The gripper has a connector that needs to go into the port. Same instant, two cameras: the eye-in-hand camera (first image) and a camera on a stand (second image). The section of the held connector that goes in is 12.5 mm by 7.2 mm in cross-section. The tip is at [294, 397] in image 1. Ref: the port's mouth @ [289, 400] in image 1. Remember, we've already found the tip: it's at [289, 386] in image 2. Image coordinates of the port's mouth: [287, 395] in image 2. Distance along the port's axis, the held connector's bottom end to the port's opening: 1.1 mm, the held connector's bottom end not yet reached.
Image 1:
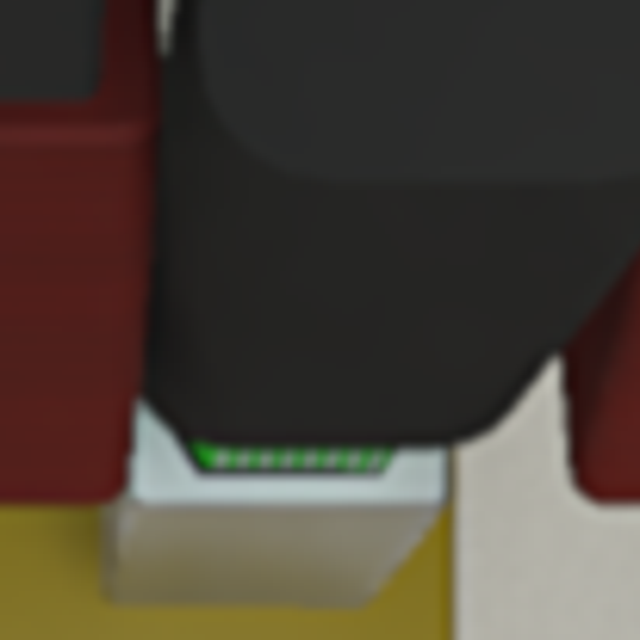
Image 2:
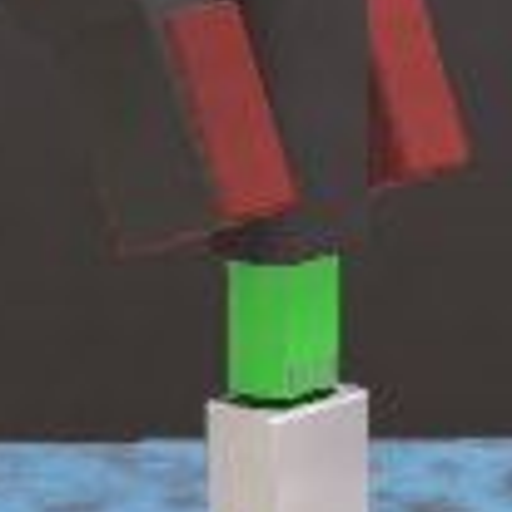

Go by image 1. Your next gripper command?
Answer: It's lined up and straight, so guide it straight in.
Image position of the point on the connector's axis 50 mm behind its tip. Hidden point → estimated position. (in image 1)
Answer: [438, 63]
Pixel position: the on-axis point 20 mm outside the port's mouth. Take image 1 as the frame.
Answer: [334, 297]
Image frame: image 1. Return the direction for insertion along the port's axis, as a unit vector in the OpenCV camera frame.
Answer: [0.01, 0.01, 1.00]
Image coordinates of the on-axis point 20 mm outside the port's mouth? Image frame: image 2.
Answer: [287, 226]
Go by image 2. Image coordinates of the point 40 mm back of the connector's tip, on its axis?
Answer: [287, 43]
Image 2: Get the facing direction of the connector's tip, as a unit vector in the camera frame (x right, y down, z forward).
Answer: [0.02, 0.97, 0.25]
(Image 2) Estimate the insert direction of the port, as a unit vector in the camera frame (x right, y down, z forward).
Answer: [0.02, 0.97, 0.25]
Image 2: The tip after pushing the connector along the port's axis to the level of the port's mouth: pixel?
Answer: [289, 395]
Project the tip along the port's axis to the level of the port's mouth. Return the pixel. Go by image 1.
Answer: [292, 402]
